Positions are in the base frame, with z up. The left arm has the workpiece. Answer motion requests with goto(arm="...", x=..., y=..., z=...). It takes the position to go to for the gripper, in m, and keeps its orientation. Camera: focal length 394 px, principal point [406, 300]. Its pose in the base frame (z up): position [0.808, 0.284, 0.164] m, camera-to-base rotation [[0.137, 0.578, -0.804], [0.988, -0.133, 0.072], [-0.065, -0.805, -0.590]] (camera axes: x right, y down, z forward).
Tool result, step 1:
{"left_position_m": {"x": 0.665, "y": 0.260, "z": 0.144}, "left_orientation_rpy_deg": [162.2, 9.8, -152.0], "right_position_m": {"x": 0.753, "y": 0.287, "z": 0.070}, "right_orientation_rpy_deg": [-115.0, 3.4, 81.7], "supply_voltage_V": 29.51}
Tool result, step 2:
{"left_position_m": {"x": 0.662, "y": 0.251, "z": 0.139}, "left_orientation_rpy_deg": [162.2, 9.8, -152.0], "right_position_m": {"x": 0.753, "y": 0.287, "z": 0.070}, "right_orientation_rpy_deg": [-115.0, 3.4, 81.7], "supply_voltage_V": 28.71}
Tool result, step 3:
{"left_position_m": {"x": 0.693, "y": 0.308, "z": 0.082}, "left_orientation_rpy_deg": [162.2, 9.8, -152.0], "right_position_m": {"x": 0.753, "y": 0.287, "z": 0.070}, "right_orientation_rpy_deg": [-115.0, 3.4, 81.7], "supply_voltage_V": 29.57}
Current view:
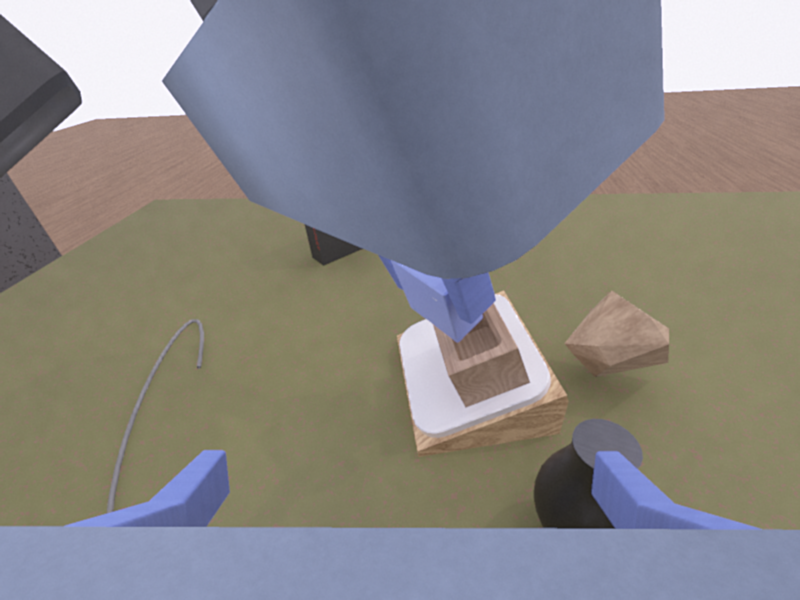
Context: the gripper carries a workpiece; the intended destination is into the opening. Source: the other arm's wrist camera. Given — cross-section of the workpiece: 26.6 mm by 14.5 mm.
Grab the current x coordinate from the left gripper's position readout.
0.693 m
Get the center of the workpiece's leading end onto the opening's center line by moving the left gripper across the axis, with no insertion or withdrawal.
goto(arm="left", x=0.696, y=0.313, z=0.084)
